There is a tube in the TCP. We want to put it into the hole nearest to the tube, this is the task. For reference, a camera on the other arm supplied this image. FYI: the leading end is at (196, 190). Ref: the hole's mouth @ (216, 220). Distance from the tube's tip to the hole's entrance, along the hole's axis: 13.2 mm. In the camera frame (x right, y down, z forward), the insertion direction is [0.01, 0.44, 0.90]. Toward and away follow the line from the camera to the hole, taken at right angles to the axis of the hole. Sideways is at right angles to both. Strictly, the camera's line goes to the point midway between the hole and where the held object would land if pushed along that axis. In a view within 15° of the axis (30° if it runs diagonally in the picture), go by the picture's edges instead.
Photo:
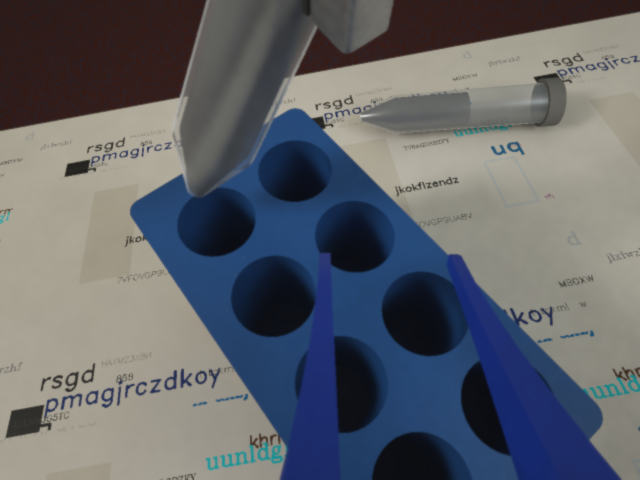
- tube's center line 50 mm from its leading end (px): (248, 53)
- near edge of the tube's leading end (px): (200, 197)
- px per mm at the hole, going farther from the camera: 2.5
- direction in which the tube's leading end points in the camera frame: [-0.44, 0.59, 0.68]
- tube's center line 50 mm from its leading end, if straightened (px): (136, 67)
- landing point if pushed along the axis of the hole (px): (206, 210)

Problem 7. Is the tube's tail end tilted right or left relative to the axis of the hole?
right

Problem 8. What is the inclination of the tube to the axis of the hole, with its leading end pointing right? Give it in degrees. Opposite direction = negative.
-30

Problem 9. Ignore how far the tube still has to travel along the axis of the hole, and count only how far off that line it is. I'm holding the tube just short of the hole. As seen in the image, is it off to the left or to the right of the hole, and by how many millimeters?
To the left, 2 mm

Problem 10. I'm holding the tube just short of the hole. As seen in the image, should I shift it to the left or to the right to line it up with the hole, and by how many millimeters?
To the right, 2 mm

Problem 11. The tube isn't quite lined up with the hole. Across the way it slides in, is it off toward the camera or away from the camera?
away

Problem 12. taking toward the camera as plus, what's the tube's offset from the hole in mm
-5 mm

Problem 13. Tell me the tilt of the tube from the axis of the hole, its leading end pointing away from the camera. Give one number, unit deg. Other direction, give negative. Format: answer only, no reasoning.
0
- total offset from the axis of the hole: 6 mm
